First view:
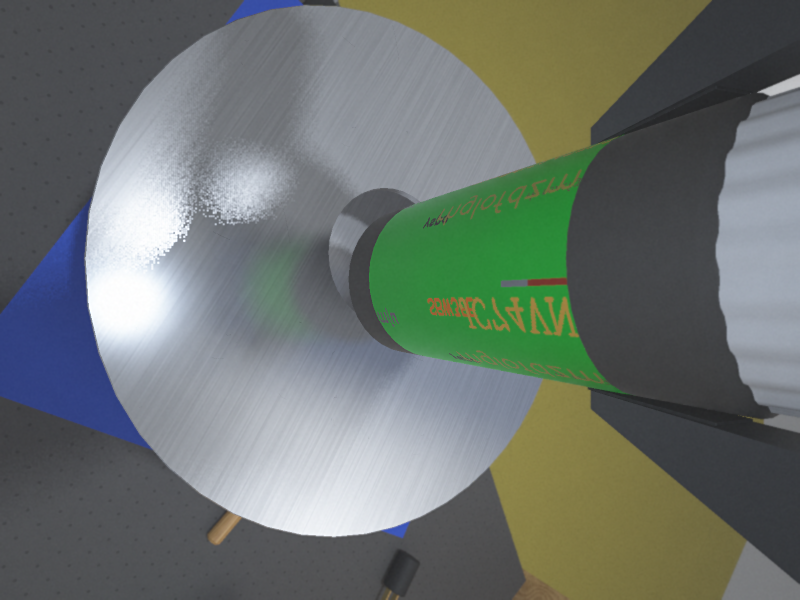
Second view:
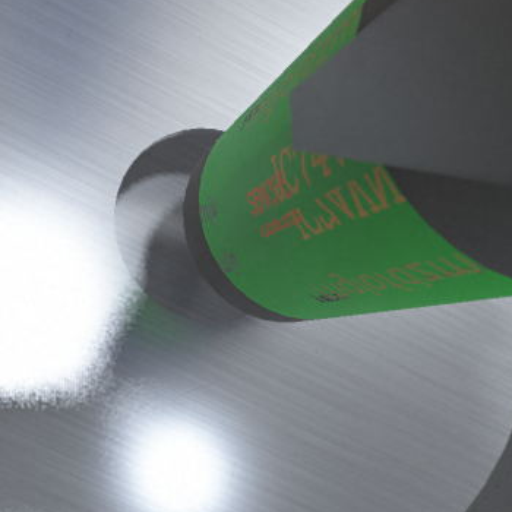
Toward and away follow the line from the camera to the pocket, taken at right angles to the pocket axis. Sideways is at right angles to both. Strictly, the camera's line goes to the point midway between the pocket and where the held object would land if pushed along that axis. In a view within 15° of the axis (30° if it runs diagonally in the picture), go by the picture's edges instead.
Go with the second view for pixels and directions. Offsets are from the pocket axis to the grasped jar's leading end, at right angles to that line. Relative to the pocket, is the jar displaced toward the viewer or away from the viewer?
Away from the viewer

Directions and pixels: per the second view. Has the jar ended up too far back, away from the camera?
Yes

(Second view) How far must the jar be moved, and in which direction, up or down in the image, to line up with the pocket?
10.2 mm up

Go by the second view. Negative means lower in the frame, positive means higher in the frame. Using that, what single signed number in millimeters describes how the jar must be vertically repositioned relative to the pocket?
+10.2 mm
